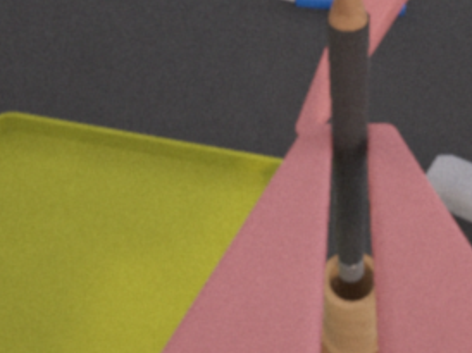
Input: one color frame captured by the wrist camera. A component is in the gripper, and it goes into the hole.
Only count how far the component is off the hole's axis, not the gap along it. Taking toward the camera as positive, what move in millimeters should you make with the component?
1.3 mm

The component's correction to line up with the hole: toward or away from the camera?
Toward

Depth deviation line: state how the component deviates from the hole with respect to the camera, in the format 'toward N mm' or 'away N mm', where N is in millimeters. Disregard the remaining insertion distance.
away 1.3 mm
